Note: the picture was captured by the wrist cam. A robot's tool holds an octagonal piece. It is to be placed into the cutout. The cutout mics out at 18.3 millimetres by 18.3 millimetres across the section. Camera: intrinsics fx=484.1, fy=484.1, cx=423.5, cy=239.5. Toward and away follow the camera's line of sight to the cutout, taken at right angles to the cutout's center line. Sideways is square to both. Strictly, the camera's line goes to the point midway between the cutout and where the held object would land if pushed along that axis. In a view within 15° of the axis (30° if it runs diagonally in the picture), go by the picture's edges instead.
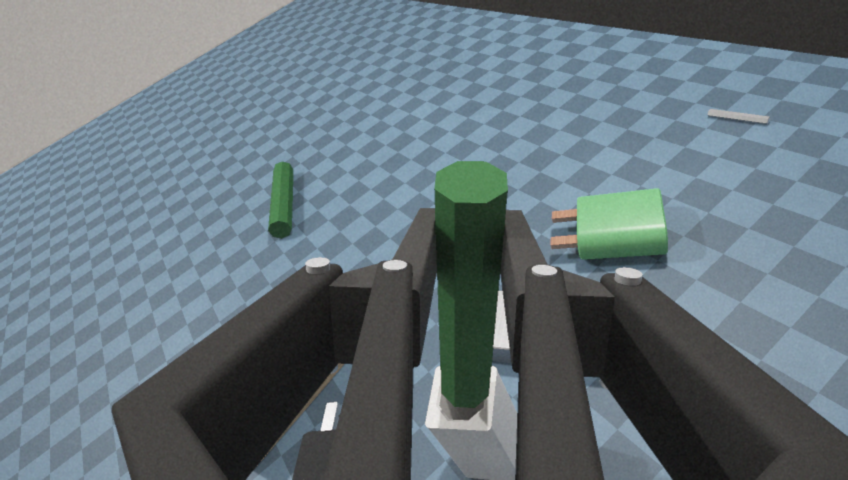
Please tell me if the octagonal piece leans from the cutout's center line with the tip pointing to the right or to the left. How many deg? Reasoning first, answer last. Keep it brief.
Tip at (465, 385)
50 mm back along its center line: (467, 297)
If it were straight, that would be at (420, 308)
The difference has a component of 46.1 px to the right
At about 3.24 px/mm, that's 46.1 / 3.24 = 14.2 mm
Its top leans asin(14.2 / 50) = 16° that way, so its tip points to the left
Answer: left, 16 degrees
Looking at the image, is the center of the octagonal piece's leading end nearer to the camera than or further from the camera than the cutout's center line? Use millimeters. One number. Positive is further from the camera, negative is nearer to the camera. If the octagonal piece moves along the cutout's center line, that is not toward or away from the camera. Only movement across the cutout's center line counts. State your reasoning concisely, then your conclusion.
Tip at (465, 385), cutout at (461, 396)
Gap along the axis ≈ 9.7 mm
Pushed straight in, it lands at (472, 397)
Its miss has a component of 6.7 px nearer to the camera
Scale that way ≈ 2.3 px/mm
Offset = 6.7 / 2.3 = 2.9 mm
Answer: -2.9
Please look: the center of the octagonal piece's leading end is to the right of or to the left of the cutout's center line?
right
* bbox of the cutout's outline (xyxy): [438, 375, 484, 419]
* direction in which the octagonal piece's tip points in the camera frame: [0.04, 0.74, 0.67]
